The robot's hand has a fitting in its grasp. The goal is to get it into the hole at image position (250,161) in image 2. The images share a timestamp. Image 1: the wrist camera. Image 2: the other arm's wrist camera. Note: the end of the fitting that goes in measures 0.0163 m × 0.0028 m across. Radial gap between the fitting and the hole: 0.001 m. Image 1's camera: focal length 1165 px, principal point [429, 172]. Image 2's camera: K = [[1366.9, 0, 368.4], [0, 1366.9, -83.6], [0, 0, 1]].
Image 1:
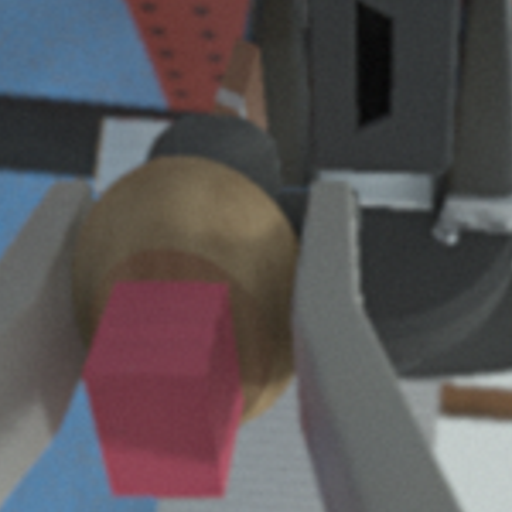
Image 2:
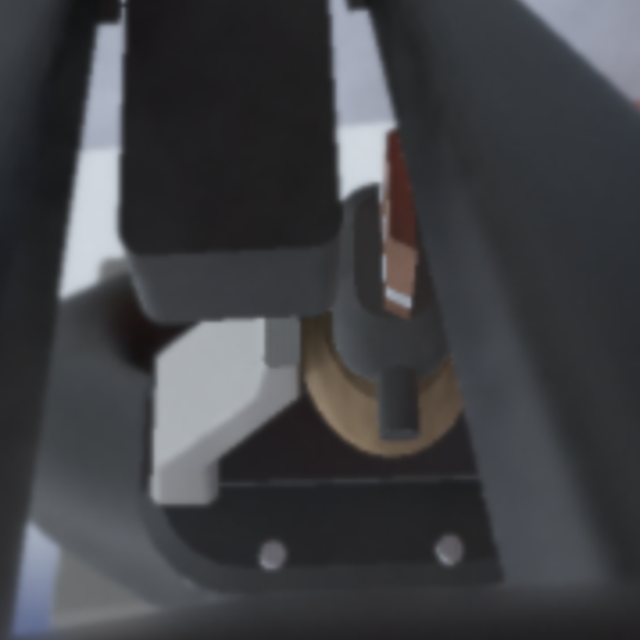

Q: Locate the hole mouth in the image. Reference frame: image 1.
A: [372, 68]
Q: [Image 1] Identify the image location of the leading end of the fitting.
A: [252, 87]
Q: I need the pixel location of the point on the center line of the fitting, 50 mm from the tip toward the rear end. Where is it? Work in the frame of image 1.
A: [180, 349]
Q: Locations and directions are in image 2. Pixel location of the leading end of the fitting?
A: [400, 183]
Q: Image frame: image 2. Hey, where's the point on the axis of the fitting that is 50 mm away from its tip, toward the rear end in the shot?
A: [386, 337]
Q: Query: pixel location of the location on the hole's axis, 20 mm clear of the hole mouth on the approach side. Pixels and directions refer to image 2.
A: [256, 224]
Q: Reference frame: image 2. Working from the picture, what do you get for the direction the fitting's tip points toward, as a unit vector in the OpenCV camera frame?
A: [0.02, -0.59, -0.81]
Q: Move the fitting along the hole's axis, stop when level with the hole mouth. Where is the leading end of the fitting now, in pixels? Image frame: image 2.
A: [400, 181]
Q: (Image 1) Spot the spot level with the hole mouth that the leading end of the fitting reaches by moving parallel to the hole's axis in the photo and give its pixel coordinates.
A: [253, 85]
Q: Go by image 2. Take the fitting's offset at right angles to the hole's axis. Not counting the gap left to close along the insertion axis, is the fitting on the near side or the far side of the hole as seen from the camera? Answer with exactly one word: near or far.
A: near
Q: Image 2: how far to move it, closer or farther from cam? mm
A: farther, 2.0 mm
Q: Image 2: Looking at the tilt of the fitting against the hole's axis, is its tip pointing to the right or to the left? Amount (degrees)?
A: Left, 1.0°
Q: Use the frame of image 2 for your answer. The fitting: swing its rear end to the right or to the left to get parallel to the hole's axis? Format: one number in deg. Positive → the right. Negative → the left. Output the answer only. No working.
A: -1.0
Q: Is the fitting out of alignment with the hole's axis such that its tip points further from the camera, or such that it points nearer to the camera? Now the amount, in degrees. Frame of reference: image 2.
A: Further, 3.7°
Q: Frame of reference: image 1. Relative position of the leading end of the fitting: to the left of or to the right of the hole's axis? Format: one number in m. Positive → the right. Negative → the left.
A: -0.0154
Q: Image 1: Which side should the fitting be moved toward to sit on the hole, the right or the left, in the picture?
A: right
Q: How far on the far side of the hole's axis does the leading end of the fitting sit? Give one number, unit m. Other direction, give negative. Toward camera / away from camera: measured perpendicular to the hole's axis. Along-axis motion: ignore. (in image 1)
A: 0.0063
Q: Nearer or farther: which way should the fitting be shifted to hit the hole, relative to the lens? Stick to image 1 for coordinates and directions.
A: Nearer
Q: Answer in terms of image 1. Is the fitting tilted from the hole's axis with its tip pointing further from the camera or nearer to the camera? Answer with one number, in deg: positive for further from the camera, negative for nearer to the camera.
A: -3.9
